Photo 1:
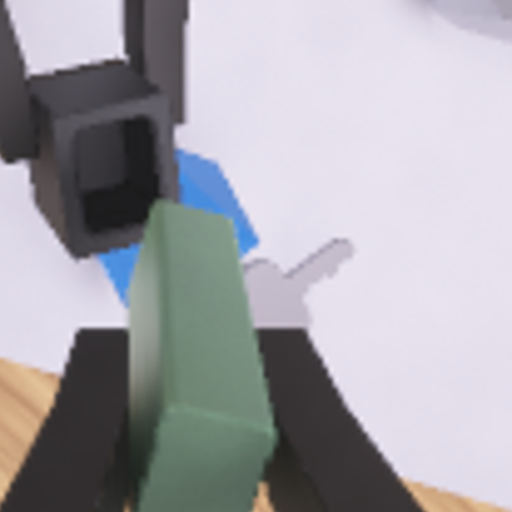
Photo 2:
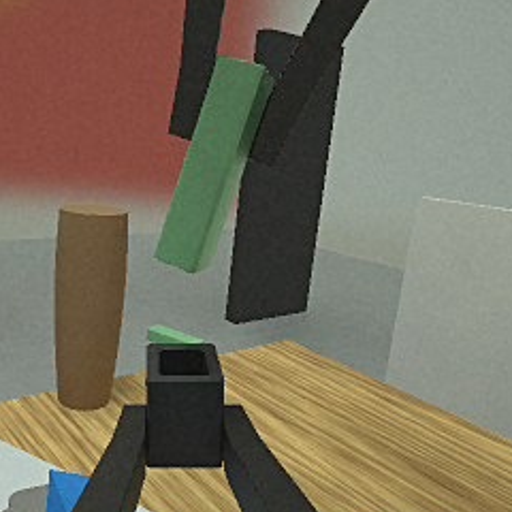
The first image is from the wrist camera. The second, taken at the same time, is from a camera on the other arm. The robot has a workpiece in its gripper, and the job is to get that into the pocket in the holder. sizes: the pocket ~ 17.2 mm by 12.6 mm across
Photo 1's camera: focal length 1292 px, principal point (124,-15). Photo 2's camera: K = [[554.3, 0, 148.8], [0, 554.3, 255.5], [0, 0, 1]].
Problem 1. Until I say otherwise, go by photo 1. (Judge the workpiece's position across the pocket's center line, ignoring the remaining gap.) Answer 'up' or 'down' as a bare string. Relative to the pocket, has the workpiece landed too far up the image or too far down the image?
down
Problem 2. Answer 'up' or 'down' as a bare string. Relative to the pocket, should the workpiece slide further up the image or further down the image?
up
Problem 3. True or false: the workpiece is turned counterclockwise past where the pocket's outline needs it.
False
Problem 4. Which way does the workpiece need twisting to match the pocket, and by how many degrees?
Counterclockwise, 22°
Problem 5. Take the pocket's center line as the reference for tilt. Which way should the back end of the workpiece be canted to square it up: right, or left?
It should be canted right.
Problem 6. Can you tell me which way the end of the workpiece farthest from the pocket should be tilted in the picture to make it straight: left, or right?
Right
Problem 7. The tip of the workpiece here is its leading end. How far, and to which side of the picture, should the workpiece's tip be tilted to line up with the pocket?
17° to the left
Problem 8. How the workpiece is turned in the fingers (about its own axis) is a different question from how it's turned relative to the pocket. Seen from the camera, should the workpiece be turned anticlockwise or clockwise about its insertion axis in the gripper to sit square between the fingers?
Anticlockwise
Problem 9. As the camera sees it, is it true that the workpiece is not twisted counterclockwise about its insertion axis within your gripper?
Yes
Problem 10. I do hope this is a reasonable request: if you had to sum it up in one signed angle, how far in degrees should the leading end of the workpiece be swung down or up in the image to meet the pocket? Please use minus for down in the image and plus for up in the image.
-3°
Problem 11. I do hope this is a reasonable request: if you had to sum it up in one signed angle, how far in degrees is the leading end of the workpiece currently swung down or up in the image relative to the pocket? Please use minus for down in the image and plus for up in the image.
+3°
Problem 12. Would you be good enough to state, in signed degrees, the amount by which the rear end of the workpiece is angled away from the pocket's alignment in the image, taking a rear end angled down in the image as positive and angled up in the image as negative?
+3°
